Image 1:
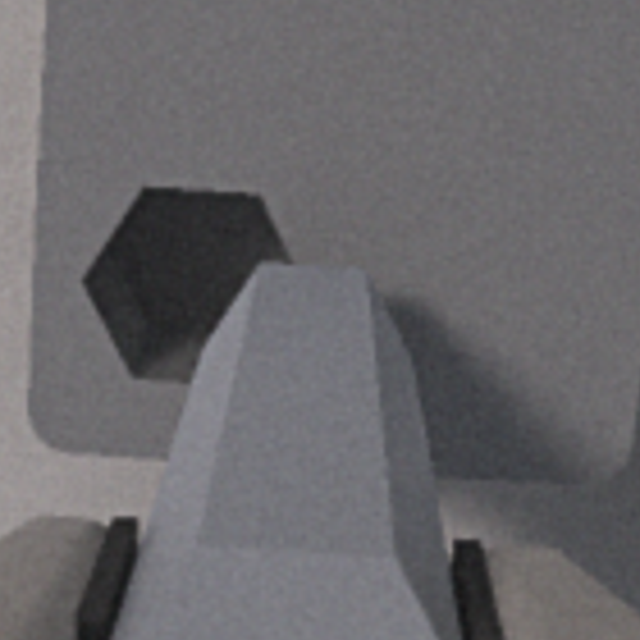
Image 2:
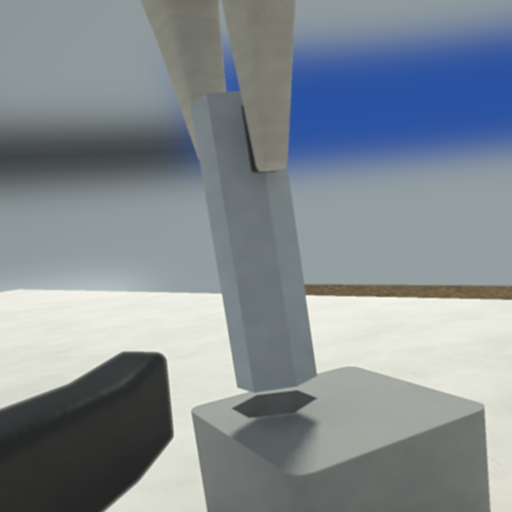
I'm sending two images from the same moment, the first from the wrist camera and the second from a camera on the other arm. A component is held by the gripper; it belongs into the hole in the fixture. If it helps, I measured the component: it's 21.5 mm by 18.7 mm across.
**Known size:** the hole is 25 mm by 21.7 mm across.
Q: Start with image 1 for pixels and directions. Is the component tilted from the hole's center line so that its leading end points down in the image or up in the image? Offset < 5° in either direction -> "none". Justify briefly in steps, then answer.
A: Leading end at (307, 354)
50 mm back along its center line: (295, 544)
If it were straight, that would be at (339, 549)
The difference has a component of 5.2 px up in the image
At about 12.91 px/mm, that's 5.2 / 12.91 = 0.4 mm
Its tail end leans asin(0.4 / 50) = 0° that way
Answer: none
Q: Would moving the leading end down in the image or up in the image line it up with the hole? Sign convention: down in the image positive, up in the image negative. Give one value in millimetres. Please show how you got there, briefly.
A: Leading end at (307, 354), hole at (195, 288)
Gap along the axis ≈ 9.8 mm
Pushed straight in, it lands at (303, 329)
Its miss has a component of 41.9 px down in the image
Scale that way ≈ 8.9 px/mm
Offset = 41.9 / 8.9 = 4.7 mm
Answer: -4.7
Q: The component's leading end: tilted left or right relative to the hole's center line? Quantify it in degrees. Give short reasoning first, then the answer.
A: Leading end at (307, 354)
50 mm back along its center line: (295, 544)
If it were straight, that would be at (339, 549)
The difference has a component of 43.6 px left
At about 14.14 px/mm, that's 43.6 / 14.14 = 3.1 mm
Its tail end leans asin(3.1 / 50) = 4° that way, so its leading end points right
Answer: right, 4°
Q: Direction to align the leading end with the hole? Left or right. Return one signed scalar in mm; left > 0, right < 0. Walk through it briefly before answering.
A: Leading end at (307, 354), hole at (195, 288)
Gap along the axis ≈ 9.8 mm
Pushed straight in, it lands at (303, 329)
Its miss has a component of 108.7 px right
Scale that way ≈ 9.19 px/mm
Offset = 108.7 / 9.19 = 11.8 mm
Answer: 11.8
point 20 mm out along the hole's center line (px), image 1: (188, 337)
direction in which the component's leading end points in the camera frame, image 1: [0.04, -0.22, 0.98]
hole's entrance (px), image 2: (274, 403)
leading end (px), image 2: (277, 381)
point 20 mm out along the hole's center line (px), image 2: (266, 336)
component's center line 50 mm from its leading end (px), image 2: (248, 193)
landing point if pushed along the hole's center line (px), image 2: (281, 416)
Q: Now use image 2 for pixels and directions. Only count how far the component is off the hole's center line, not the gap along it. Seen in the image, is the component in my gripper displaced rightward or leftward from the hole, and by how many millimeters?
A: Rightward, 1.5 mm
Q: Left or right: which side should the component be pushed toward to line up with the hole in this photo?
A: left
